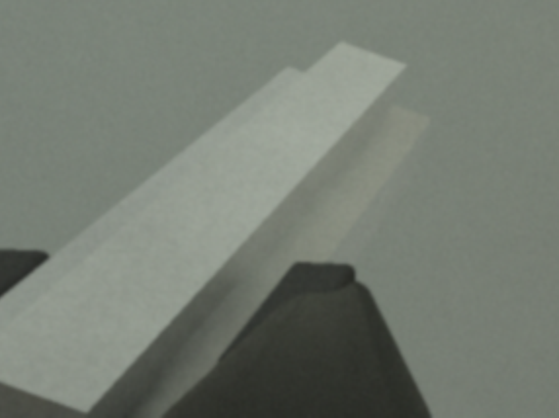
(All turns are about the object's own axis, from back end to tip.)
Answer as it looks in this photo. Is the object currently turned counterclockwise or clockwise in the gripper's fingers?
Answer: clockwise
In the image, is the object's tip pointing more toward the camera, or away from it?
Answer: away
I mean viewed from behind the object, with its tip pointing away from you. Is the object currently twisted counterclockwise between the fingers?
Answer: no
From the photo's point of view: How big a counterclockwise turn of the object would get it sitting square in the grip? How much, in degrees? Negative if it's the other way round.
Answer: 17
